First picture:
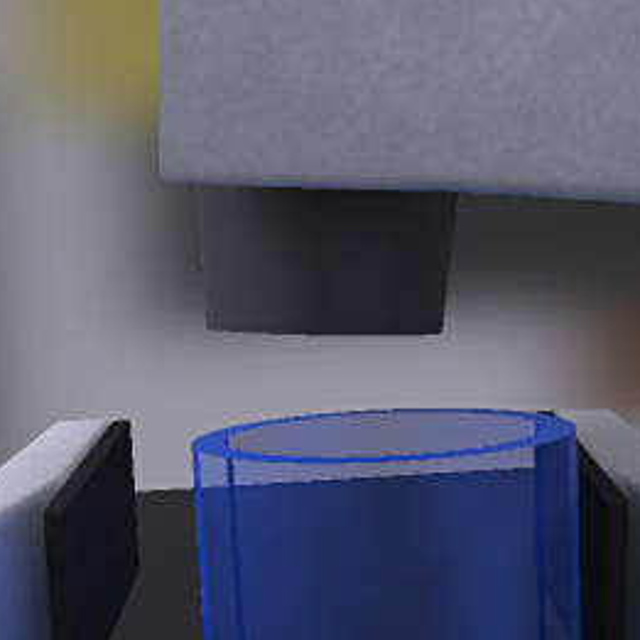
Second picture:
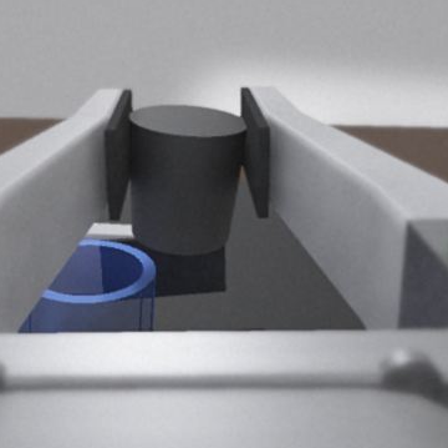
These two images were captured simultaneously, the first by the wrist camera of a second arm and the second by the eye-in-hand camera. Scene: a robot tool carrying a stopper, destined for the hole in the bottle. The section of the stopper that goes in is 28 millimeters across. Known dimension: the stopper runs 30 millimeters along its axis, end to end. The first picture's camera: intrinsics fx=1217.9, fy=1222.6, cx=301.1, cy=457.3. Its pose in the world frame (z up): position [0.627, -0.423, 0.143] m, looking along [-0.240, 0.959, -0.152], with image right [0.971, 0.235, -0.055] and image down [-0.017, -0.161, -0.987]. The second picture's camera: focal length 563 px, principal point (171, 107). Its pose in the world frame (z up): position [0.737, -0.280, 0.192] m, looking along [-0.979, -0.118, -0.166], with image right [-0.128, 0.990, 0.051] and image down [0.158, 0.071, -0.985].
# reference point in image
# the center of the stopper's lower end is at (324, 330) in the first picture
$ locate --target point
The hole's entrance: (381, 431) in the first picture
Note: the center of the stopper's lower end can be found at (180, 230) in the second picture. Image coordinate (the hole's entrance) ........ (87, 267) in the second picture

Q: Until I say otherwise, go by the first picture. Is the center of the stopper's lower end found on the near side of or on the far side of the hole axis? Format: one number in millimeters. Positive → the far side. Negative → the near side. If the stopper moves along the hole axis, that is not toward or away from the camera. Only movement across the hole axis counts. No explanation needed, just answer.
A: 24
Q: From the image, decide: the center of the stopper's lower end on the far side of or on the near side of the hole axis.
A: Far side
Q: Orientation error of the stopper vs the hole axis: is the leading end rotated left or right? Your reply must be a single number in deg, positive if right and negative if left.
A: -4
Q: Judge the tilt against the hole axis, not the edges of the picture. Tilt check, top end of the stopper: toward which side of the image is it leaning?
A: Right
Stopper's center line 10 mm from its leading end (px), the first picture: (326, 236)
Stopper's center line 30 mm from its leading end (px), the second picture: (188, 120)
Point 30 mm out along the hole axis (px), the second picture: (90, 151)
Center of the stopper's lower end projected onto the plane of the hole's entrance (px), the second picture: (178, 260)
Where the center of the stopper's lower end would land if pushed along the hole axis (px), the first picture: (328, 405)
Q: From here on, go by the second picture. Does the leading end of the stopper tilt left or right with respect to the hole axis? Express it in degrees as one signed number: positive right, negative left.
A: -1
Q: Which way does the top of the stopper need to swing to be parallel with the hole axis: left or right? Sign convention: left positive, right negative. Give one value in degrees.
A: 1
